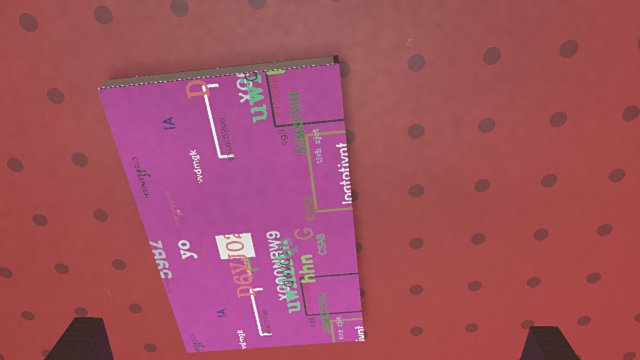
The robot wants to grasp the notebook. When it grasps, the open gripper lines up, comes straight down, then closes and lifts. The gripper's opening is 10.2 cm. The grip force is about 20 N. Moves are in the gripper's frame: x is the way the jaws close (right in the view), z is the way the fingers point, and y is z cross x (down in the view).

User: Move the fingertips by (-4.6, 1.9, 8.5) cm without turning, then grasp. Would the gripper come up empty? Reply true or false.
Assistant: true

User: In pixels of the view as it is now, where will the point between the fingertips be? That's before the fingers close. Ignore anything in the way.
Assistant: (207, 217)

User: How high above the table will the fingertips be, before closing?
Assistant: 2.2 cm
